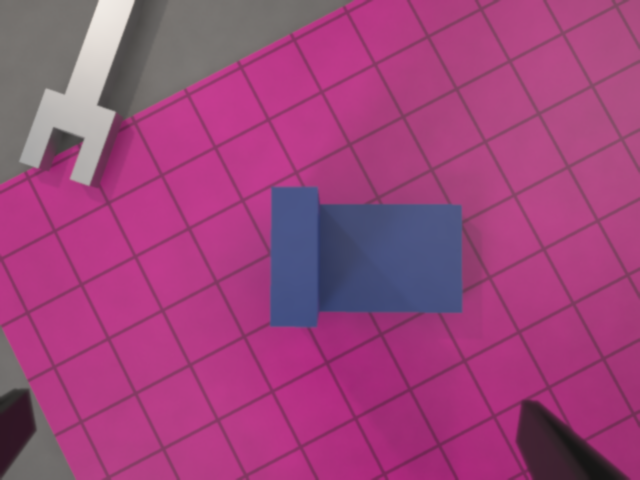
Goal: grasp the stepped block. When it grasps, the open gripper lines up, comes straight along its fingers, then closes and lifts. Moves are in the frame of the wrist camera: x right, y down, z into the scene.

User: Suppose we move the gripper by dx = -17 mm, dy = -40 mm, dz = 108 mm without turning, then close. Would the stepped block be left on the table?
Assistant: No

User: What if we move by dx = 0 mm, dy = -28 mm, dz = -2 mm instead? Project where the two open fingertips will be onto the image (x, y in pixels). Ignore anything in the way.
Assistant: (25, 272) and (523, 281)

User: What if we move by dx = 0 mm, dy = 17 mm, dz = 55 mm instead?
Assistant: (133, 406) and (448, 414)
